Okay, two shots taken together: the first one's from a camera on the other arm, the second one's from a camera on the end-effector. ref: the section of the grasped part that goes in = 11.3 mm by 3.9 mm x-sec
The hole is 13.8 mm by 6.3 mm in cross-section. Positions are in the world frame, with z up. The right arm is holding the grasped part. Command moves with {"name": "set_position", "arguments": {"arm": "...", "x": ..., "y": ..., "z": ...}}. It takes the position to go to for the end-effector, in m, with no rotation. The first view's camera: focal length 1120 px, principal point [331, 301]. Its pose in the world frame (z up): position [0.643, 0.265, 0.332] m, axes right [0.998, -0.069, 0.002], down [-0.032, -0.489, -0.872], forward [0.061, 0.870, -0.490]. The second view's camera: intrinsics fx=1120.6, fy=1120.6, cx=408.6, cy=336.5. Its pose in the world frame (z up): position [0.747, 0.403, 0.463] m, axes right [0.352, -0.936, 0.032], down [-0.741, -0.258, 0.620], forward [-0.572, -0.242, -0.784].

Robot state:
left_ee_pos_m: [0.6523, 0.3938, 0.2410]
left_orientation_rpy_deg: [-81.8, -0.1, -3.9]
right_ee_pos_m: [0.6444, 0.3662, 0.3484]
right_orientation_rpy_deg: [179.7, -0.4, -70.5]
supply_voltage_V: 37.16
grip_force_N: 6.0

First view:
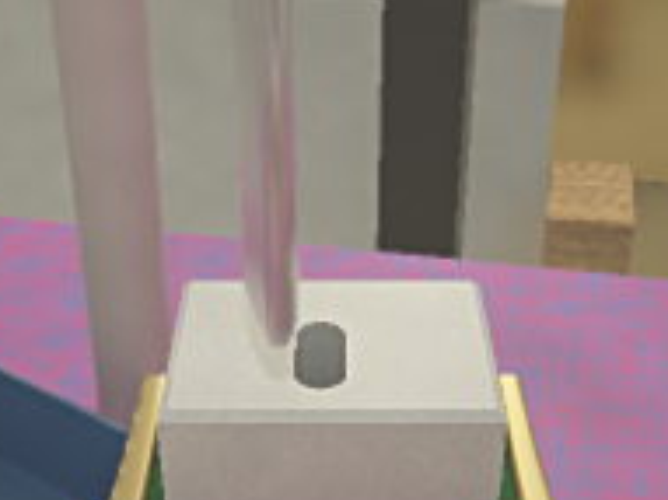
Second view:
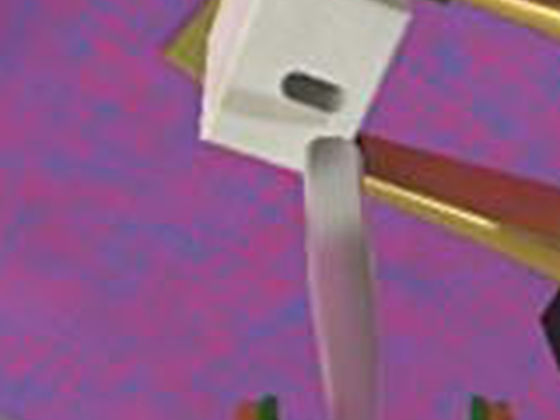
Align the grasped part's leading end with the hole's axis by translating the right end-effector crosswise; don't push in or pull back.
{"name": "set_position", "arguments": {"arm": "right", "x": 0.6501, "y": 0.3711, "z": 0.3488}}

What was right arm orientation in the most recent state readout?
[179.7, -0.4, -70.5]
